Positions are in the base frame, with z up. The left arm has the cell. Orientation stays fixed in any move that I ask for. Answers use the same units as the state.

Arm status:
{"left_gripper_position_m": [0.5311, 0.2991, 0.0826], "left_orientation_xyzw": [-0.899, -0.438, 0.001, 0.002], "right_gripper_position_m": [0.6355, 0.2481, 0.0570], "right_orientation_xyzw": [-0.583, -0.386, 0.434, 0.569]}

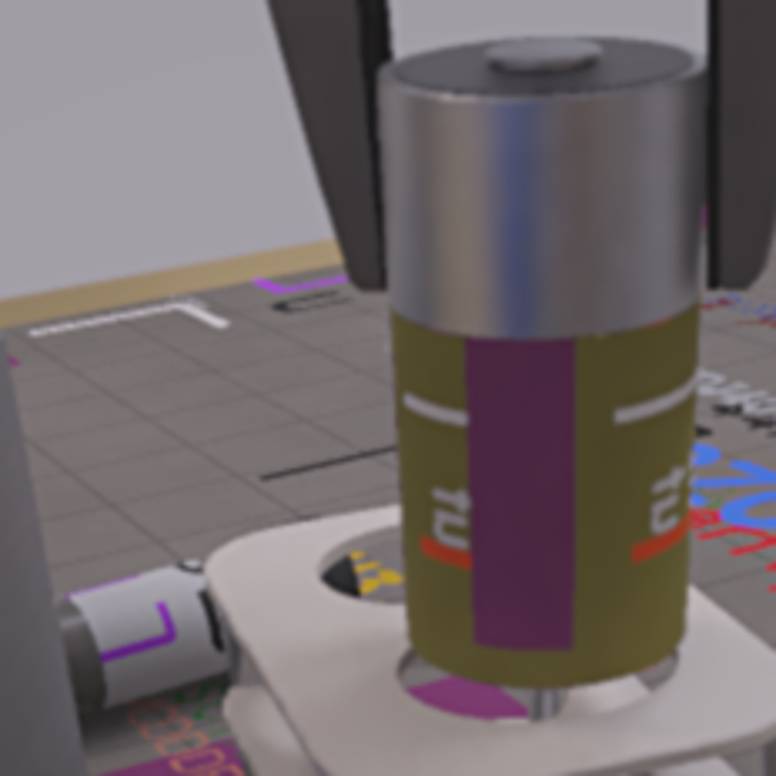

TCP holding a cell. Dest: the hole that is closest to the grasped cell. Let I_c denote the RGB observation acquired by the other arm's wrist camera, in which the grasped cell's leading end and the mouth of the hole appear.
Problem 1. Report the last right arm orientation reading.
[-0.583, -0.386, 0.434, 0.569]
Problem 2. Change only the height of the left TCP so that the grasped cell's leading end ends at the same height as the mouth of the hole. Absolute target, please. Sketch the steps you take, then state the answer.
Now at [0.5311, 0.2991, 0.0826]
Move by [0.0000, 0.0000, -0.0043]
x: 0.5311 + 0.0000 = 0.5311
y: 0.2991 + 0.0000 = 0.2991
z: 0.0826 - 0.0043 = 0.0783
=> [0.5311, 0.2991, 0.0783]
